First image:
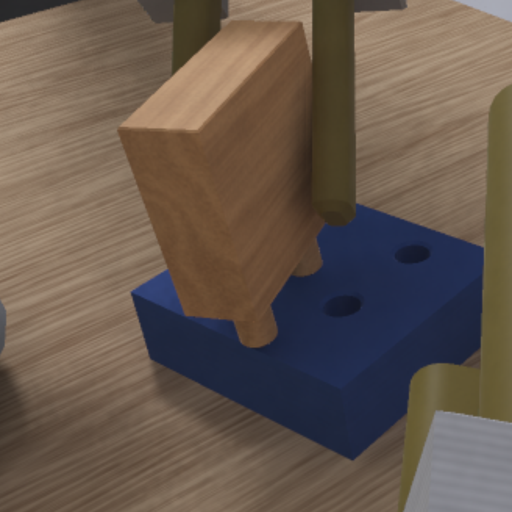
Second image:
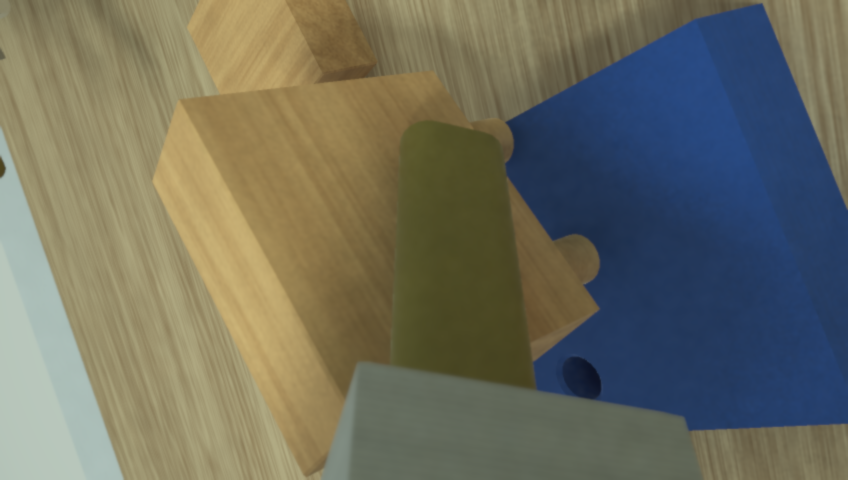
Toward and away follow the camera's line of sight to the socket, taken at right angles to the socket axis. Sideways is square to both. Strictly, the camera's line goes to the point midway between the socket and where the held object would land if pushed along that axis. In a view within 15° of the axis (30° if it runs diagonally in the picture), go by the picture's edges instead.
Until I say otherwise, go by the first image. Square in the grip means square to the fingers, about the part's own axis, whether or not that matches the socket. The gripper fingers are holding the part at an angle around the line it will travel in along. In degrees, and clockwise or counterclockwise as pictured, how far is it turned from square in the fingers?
15 degrees, clockwise

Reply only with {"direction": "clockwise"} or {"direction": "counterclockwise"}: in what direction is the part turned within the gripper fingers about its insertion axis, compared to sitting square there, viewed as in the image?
{"direction": "clockwise"}

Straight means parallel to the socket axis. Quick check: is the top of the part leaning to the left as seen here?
Yes.

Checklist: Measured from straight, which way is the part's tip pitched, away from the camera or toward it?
The tip is pitched 2° away from the camera.

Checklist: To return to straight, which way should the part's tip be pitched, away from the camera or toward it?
The tip should be pitched 2° toward the camera.

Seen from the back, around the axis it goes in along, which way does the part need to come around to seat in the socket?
Clockwise

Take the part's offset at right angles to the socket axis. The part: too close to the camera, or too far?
Too close

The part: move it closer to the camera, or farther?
Farther

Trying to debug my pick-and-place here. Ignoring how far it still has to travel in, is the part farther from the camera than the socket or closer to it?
Closer

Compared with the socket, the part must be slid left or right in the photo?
Right

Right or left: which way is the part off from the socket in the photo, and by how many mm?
Left, 22.6 mm
